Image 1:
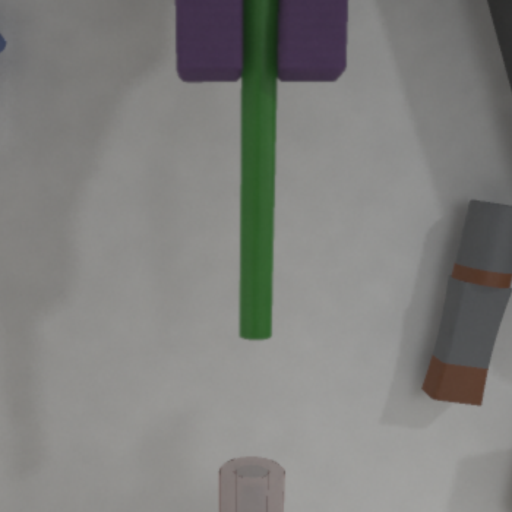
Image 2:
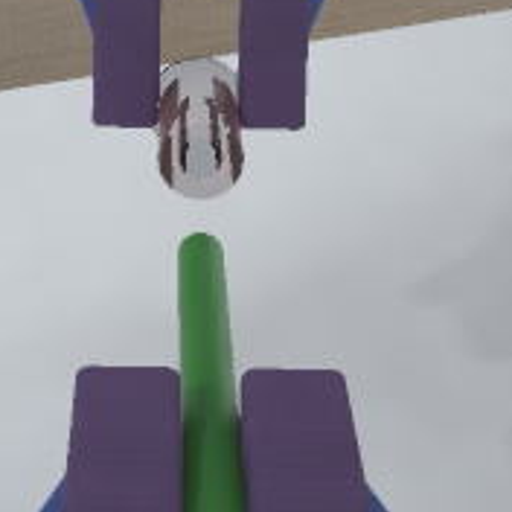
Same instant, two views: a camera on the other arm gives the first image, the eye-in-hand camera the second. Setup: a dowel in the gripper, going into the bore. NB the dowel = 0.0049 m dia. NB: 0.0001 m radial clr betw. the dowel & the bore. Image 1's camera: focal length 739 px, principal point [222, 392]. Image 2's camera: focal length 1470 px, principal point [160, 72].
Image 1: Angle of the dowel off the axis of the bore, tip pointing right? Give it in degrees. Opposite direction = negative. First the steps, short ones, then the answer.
Tip at [255, 335]
30 mm back along its center line: [258, 123]
If it were straight, that would be at [258, 123]
The difference has a component of 0.0 px left
At about 7.3 px/mm, that's 0.0 / 7.3 = 0.0 mm
Its back end leans asin(0.0 / 30) = 0° that way
Final answer: 0

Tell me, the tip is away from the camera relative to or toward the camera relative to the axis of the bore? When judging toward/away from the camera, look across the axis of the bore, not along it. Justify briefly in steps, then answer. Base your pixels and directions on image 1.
Image 1: tip at [255, 335], bore at [252, 469]
Image 2: tip at [200, 254], bore at [200, 160]
Let g be the gap along the axis, d the offset away from image 1's camera, and s the offset to the right in image 1
s ≈ 0.2 mm
In image 1 it looks 19.9 mm out along the axis: 0.91 g + 0.42 d = 19.9
In image 2 it looks 9.9 mm out along the axis: 0.33 g + 0.94 d - 0.12 s = 9.9
Solving: g = 20.3 mm, d = 3.4 mm
Final answer: Away

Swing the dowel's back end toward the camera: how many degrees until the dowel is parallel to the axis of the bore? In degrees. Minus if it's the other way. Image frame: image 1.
0

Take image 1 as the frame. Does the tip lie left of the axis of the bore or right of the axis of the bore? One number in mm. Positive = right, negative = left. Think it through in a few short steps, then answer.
Tip at [255, 335], bore at [252, 469]
Gap along the axis ≈ 20.3 mm
Pushed straight in, it lands at [253, 459]
Its miss has a component of 1.4 px right
Scale that way ≈ 6.37 px/mm
Offset = 1.4 / 6.37 = 0.2 mm
Final answer: 0.2
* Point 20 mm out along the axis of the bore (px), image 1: [253, 344]
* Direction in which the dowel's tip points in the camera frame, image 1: [0.00, 0.95, 0.33]
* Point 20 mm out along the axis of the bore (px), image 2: [204, 222]
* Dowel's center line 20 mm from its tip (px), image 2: [204, 337]
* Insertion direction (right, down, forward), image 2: [0.01, -0.27, 0.96]
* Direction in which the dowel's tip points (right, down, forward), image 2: [0.01, -0.27, 0.96]
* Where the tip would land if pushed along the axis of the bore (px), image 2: [197, 188]

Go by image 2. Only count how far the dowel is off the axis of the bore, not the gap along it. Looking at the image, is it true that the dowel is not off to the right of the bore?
Yes

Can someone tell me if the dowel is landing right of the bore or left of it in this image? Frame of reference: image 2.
It's landing left of it.
